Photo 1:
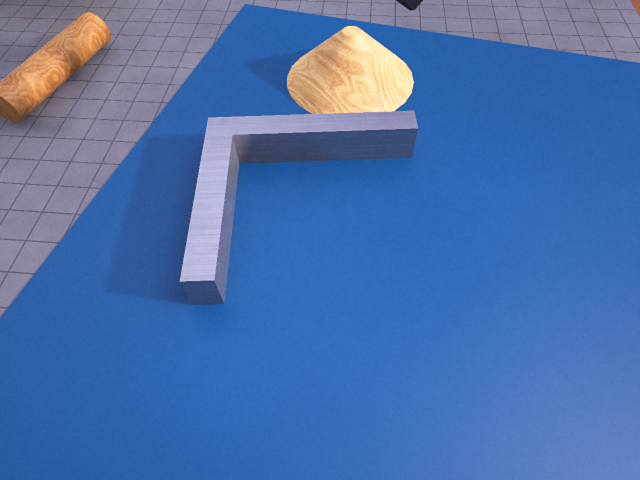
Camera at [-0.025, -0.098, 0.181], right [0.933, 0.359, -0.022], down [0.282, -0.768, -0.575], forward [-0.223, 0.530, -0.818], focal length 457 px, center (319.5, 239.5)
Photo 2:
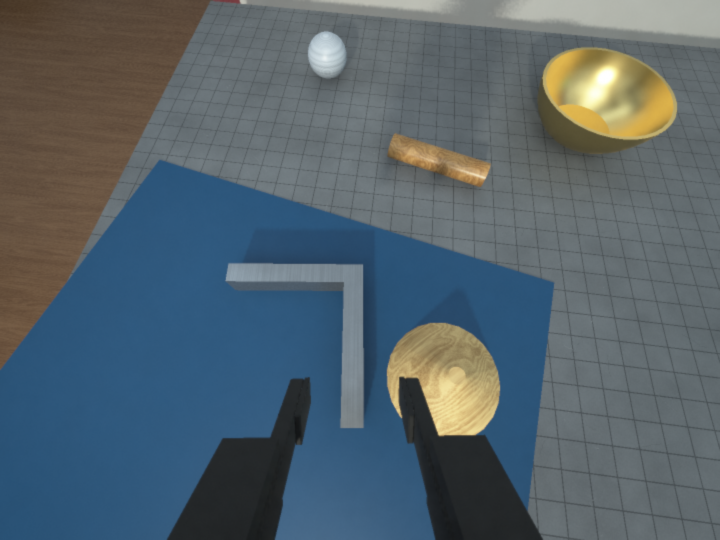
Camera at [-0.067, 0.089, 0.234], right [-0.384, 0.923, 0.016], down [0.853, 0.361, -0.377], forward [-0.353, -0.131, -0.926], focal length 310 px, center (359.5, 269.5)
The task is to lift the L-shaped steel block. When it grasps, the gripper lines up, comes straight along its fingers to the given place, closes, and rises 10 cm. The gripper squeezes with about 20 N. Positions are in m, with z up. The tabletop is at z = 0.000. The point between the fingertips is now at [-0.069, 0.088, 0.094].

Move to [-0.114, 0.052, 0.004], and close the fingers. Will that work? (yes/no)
no

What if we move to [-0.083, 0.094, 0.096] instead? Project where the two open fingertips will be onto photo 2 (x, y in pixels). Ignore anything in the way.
[336, 362] and [422, 361]

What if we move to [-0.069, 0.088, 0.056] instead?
[319, 391] and [389, 390]

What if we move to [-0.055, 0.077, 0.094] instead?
[271, 411] and [362, 410]

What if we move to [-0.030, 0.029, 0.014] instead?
[216, 414] and [275, 414]
